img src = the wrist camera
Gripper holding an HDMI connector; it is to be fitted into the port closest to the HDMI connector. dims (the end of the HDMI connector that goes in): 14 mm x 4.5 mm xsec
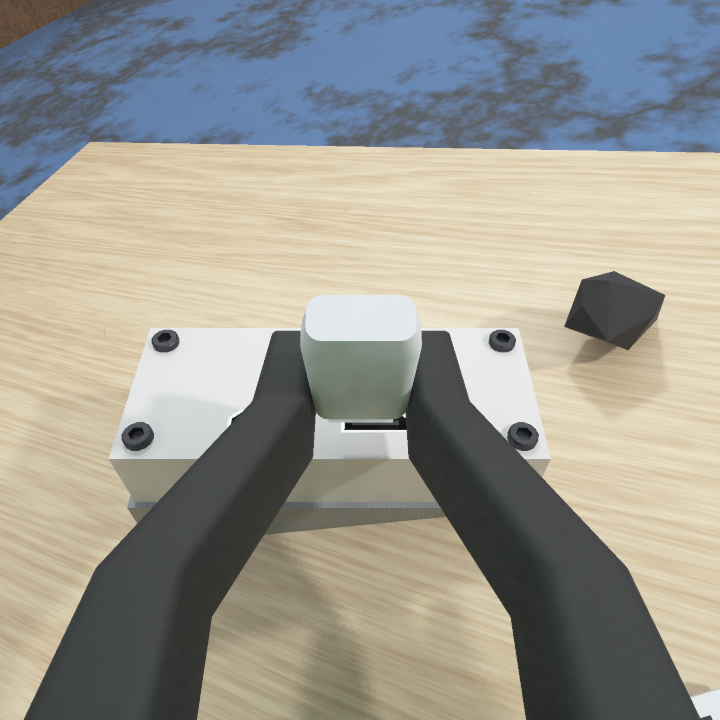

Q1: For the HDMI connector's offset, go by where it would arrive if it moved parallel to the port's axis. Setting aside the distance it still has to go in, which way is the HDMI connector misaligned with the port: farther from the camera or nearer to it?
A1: Nearer
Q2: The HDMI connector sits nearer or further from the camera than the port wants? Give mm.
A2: Nearer, 4 mm.
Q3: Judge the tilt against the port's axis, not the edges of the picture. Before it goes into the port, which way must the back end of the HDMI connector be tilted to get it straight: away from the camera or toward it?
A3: The back end must be tilted 18° away from the camera.
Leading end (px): (360, 412)
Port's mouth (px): (375, 420)
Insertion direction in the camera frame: [0.00, 0.65, 0.76]
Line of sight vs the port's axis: 35°
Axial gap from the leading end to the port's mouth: 9 mm
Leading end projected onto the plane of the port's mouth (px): (360, 436)
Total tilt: 18°
